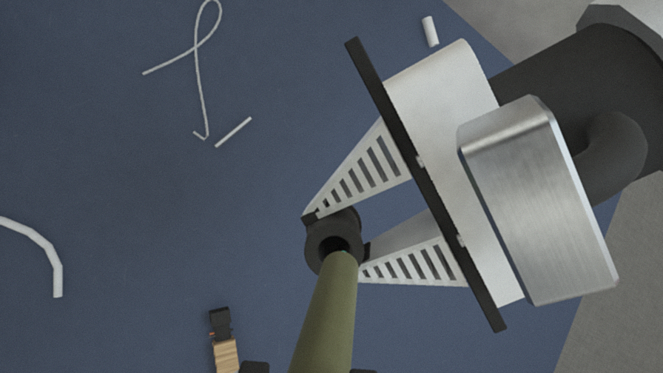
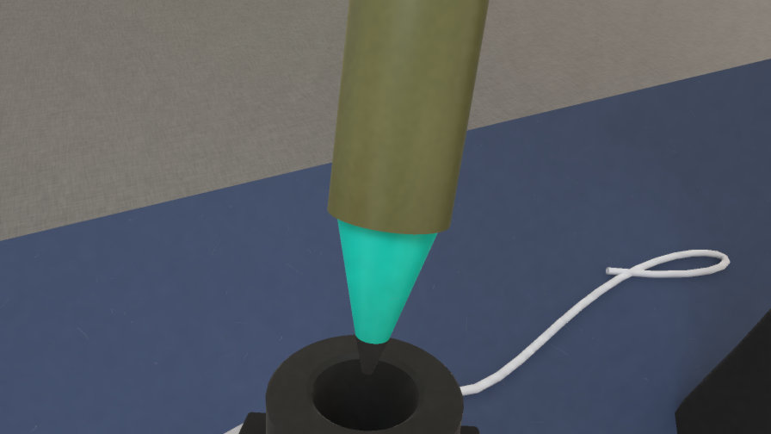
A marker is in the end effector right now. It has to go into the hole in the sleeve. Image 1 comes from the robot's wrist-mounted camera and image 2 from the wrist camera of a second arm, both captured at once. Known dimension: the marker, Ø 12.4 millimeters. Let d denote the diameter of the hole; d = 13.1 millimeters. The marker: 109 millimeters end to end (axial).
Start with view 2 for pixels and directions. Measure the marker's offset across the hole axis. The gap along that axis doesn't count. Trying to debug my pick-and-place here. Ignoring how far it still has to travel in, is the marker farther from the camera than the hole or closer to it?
Closer

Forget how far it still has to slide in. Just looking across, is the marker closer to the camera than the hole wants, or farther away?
closer

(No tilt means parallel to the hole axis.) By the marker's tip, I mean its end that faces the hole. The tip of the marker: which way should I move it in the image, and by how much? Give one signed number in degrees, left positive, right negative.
-3°

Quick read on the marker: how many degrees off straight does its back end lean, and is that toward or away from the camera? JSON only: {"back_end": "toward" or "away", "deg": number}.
{"back_end": "away", "deg": 4}

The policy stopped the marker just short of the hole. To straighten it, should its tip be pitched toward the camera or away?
Its tip should be pitched away from the camera.
